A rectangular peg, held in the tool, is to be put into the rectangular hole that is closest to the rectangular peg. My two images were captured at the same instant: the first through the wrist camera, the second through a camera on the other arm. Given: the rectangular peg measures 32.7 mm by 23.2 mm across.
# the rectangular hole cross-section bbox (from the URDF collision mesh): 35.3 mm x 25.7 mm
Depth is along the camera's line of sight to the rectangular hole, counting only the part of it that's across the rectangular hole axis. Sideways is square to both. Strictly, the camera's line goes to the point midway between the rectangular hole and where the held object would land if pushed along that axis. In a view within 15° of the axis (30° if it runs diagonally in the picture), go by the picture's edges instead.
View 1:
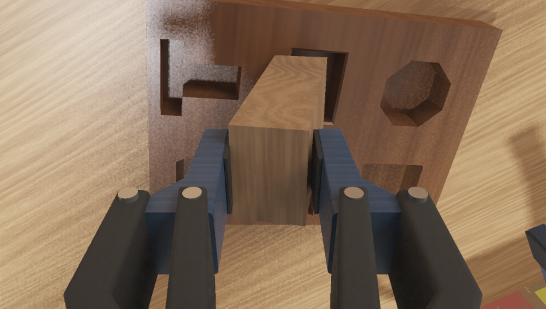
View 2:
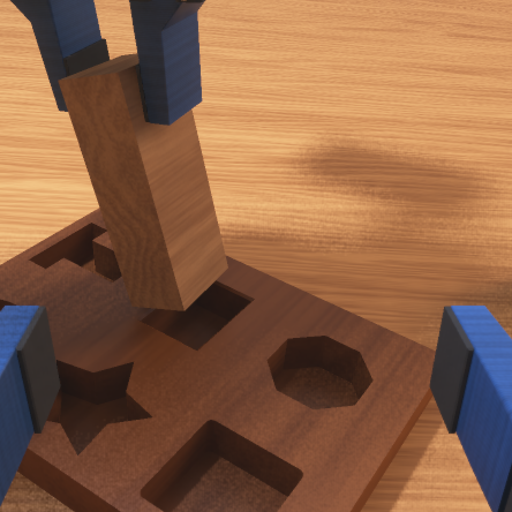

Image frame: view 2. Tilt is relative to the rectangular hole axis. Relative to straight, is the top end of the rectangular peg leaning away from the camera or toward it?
It leans 11.8 degrees away from the camera.

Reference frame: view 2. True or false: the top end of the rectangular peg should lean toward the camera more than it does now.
True

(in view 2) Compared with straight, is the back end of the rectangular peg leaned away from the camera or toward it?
Away from the camera

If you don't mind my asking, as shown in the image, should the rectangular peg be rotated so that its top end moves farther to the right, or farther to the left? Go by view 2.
Its top end should move 14.6° farther to the right.

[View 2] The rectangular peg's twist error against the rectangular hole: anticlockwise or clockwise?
The twist error is anticlockwise.

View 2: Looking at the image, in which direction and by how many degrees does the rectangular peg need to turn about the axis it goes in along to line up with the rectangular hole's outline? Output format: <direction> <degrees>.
clockwise 7.3

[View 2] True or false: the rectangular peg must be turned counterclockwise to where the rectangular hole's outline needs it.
False

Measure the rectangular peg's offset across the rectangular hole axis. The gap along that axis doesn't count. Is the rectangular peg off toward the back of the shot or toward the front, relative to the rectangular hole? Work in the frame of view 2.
Toward the back

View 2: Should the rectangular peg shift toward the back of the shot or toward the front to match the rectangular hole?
Toward the front

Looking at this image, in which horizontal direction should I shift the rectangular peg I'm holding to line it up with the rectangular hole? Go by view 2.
To the right.

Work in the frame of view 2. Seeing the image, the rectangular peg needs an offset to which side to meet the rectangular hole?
The right

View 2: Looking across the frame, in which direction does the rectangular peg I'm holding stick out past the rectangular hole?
To the left.
